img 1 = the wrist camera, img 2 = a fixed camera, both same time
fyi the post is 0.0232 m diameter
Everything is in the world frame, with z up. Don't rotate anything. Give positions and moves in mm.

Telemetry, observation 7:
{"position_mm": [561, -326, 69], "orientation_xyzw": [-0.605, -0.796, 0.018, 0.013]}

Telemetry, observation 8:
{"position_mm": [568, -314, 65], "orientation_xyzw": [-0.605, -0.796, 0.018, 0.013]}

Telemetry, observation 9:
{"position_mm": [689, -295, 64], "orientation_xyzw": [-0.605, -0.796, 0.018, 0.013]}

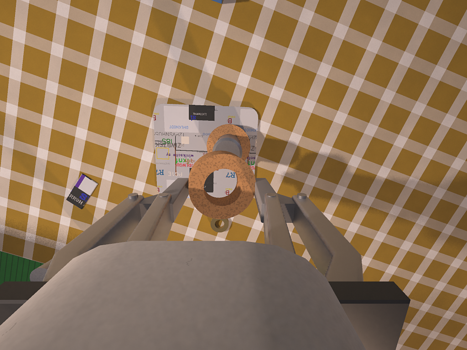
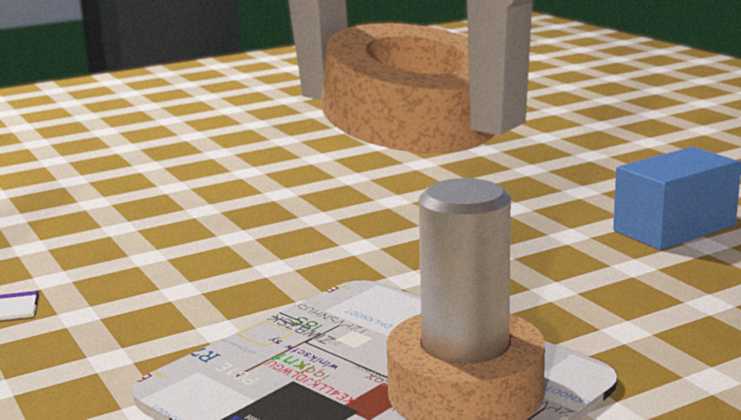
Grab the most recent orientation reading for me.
[-0.605, -0.796, 0.018, 0.013]
